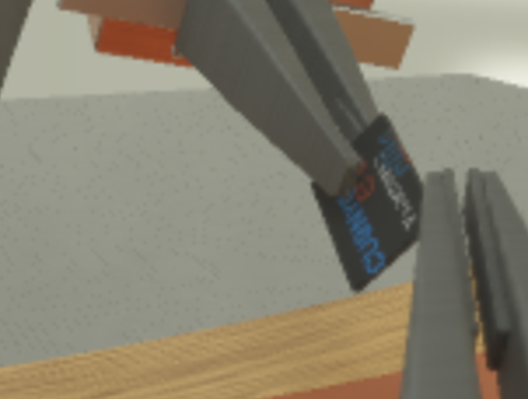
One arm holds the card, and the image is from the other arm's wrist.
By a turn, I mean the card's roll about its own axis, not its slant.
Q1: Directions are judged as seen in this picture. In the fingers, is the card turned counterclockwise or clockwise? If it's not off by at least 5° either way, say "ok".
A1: Clockwise

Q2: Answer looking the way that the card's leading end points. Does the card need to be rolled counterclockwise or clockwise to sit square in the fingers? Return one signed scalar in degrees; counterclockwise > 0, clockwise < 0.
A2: -20
